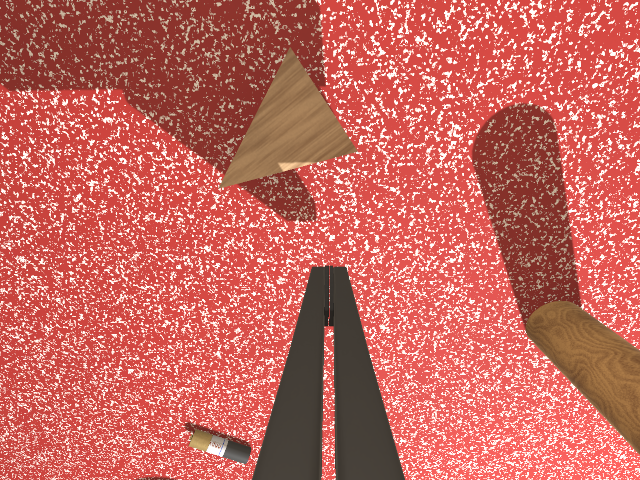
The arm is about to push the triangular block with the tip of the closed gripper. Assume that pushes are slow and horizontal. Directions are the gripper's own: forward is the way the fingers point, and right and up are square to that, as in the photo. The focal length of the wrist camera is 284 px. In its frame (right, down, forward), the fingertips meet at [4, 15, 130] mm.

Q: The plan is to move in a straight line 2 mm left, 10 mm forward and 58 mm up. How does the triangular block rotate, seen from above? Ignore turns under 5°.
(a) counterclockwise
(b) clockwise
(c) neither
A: a

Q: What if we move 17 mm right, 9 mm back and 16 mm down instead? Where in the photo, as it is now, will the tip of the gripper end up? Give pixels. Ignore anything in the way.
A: [366, 312]

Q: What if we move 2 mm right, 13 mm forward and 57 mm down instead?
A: [333, 333]

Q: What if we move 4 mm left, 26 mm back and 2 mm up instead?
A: [318, 311]

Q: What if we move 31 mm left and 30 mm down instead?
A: [268, 318]

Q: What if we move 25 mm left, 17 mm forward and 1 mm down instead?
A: [280, 254]
